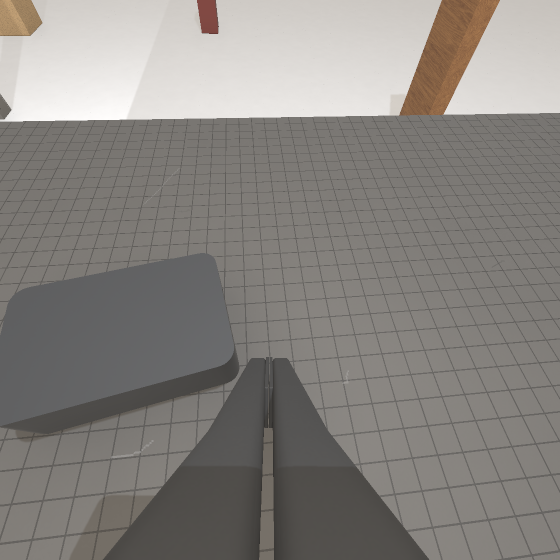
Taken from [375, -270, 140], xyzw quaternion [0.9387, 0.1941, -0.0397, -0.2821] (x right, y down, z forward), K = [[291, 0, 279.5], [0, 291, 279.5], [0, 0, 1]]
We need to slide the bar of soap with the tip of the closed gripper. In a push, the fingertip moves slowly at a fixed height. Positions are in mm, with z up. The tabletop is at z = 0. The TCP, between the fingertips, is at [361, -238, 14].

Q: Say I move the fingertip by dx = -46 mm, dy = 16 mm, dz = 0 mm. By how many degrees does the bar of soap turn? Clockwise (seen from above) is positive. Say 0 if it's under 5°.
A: -22
